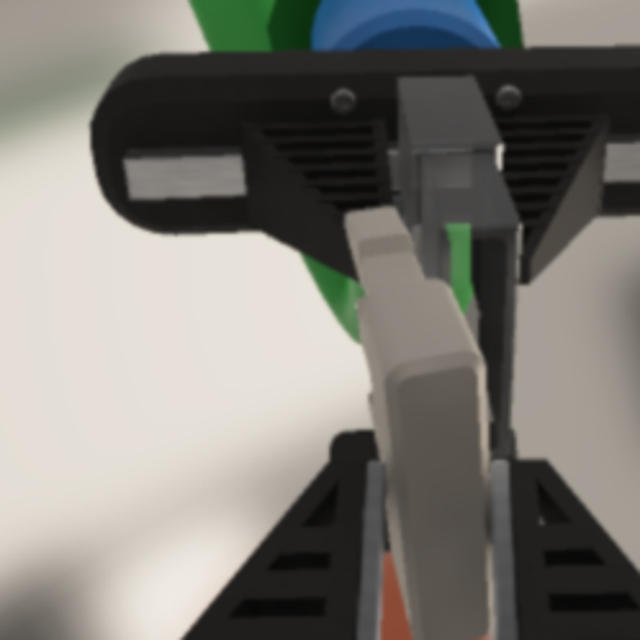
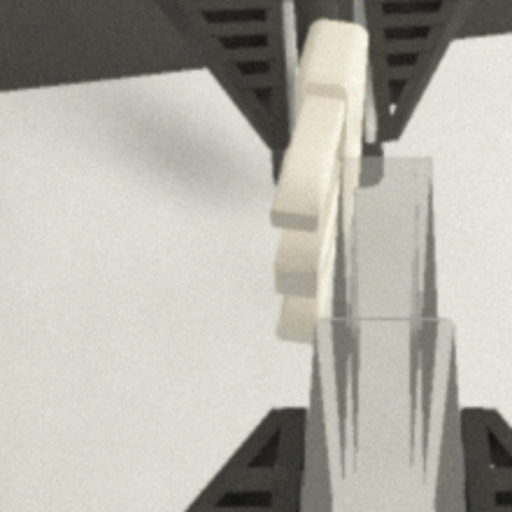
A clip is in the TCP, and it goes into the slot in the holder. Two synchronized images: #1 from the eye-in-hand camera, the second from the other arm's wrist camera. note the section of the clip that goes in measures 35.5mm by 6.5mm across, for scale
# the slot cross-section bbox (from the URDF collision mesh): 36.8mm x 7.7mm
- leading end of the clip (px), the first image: [381, 314]
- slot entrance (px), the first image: [476, 352]
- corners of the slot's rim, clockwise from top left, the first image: [451, 239], [508, 237], [499, 450], [448, 454]
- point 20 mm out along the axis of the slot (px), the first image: [499, 444]
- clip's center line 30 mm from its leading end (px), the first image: [429, 462]
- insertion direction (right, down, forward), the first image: [-0.15, -0.49, 0.86]
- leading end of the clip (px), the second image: [295, 284]
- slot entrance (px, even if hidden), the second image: [385, 257]
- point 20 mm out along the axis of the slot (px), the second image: [385, 158]
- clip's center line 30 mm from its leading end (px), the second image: [328, 144]
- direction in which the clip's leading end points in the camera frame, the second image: [-0.11, 0.74, -0.66]
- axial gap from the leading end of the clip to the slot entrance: 1.7 mm
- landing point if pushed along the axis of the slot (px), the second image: [294, 293]
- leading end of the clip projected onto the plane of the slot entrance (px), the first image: [380, 308]

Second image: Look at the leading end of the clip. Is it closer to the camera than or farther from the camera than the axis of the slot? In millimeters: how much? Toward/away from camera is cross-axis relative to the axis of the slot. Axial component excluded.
farther, 9.3 mm

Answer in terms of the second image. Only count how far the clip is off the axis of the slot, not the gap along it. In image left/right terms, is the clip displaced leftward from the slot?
Yes

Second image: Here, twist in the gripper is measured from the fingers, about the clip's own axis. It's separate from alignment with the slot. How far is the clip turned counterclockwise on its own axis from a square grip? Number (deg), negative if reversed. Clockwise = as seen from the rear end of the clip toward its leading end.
3.7

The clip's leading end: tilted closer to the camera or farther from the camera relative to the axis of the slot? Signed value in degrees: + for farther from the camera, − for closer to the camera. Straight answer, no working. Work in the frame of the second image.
0.8

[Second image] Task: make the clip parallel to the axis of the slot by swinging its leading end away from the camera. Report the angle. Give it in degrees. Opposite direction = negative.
-0.8

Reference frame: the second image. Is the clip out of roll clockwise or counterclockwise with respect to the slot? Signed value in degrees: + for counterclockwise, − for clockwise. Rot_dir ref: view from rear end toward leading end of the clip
3.7

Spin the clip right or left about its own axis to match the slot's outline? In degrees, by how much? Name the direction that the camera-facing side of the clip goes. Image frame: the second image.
left, 3.7°

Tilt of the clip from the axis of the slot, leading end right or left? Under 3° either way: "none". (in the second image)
left

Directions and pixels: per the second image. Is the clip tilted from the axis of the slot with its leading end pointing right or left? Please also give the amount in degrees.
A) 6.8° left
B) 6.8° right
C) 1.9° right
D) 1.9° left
A

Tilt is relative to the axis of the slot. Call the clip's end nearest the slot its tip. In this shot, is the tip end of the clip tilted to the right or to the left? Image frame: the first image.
It's tilted to the left.

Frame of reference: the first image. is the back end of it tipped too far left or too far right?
right

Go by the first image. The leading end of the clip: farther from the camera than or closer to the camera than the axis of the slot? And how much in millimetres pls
closer, 10.2 mm

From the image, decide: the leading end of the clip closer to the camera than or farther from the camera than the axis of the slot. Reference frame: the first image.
closer
